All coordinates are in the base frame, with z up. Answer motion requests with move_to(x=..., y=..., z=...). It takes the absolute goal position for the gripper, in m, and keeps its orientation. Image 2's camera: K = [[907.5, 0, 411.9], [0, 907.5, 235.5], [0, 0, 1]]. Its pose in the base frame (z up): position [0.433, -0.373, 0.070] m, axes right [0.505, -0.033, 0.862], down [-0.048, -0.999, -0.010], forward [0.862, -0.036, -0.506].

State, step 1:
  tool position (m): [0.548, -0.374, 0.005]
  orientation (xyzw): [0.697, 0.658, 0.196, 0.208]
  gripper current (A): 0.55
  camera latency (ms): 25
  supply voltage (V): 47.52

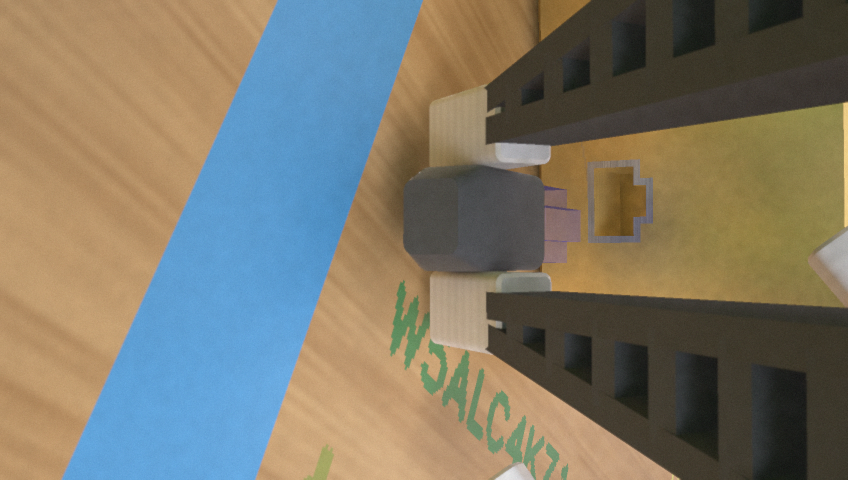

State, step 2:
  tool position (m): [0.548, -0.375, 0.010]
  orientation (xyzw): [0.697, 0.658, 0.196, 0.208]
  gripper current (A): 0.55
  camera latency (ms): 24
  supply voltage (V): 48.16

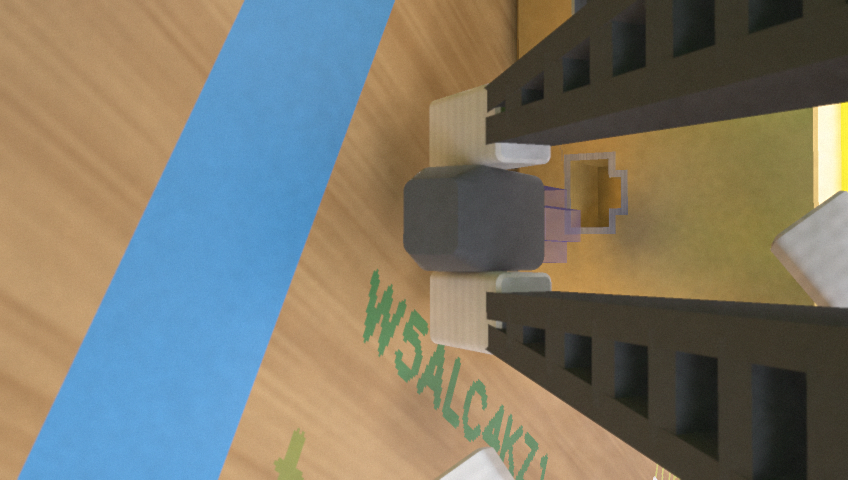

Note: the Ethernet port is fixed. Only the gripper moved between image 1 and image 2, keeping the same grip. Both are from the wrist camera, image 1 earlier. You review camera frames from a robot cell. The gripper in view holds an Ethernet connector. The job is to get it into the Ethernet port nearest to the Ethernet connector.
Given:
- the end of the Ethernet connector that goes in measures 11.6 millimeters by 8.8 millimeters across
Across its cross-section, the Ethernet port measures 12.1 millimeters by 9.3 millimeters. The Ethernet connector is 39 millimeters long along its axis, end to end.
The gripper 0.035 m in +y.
move_to(x=0.548, y=-0.340, z=0.010)

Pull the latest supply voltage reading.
48.16 V

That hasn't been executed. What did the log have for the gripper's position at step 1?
[0.548, -0.374, 0.005]
